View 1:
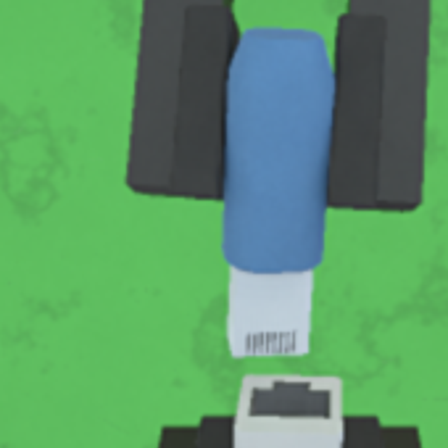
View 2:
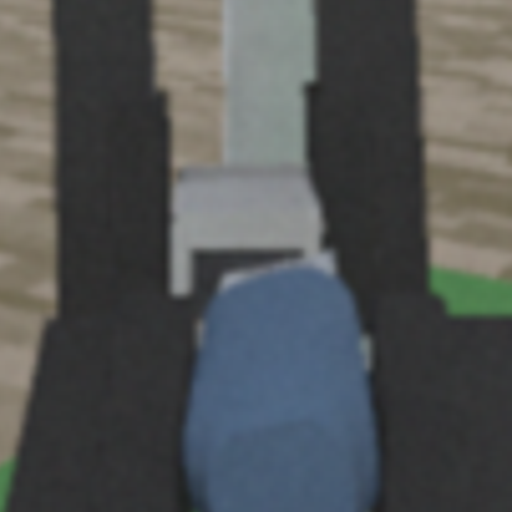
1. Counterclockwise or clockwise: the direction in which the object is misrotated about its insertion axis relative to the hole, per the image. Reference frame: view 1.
counterclockwise
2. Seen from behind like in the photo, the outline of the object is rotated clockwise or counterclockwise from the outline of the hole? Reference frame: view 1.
counterclockwise
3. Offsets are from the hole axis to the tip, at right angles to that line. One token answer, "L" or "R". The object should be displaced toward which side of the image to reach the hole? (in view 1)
R
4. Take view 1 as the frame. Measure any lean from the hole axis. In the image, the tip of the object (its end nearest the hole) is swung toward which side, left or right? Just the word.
left
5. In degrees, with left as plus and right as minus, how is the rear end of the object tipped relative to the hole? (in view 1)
-3°
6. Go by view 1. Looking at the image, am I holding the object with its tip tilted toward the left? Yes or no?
Yes
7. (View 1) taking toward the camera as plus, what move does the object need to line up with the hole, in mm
-1.9 mm
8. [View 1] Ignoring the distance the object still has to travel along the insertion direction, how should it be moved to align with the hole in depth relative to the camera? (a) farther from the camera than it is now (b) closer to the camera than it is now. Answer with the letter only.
a
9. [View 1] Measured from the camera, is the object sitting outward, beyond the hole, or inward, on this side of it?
Inward
